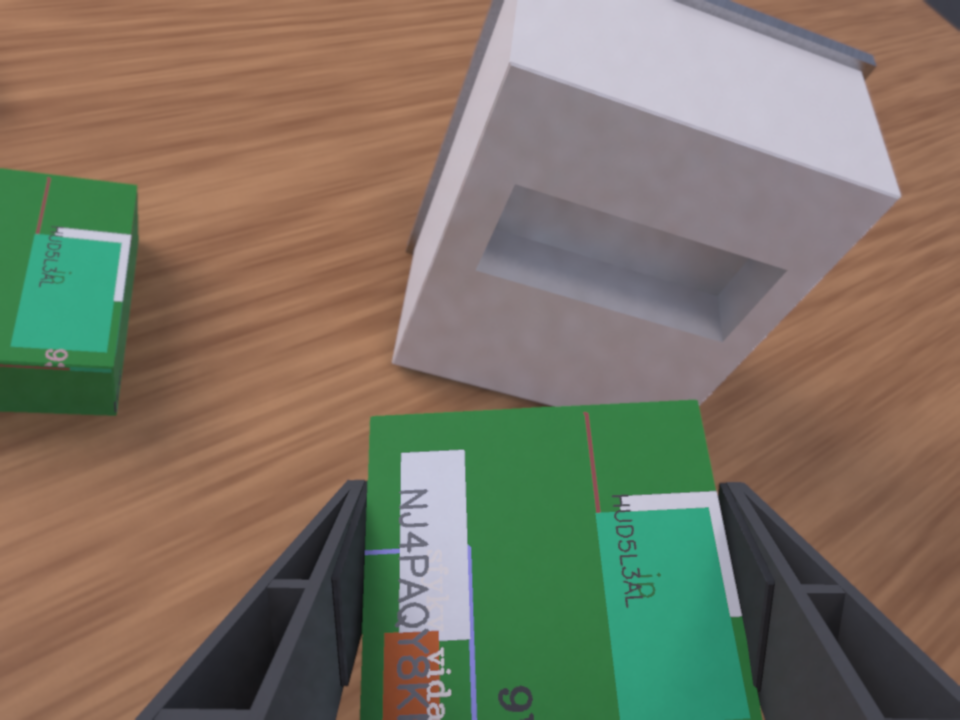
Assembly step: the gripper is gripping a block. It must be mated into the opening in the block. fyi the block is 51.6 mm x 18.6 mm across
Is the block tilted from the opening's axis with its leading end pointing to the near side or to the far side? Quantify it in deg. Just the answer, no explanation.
6° to the near side

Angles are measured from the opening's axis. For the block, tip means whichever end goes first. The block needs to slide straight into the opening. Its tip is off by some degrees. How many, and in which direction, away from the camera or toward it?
6 degrees, toward the camera.

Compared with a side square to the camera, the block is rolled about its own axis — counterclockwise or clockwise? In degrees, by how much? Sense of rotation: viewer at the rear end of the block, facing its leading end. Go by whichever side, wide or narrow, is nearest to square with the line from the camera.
3° clockwise

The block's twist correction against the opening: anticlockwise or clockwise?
The twist correction is clockwise.

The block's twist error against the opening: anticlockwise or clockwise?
The twist error is anticlockwise.

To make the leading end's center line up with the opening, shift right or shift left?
Right

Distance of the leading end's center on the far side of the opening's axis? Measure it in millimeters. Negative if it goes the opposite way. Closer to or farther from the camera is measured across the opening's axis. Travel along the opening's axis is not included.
-8

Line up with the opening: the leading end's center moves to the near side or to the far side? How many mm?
8 mm to the far side

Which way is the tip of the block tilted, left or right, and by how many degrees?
Left, 7 degrees

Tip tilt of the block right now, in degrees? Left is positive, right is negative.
+7°
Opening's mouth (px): [628, 270]
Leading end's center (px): [532, 433]
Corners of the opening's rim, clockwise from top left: [515, 184], [787, 270], [722, 342], [475, 270]
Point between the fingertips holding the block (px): [543, 529]
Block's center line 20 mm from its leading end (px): [542, 549]
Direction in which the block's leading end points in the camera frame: [-0.05, -0.85, 0.53]
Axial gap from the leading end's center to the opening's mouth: 45 mm
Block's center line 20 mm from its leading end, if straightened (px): [525, 543]
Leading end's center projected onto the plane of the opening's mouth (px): [545, 243]
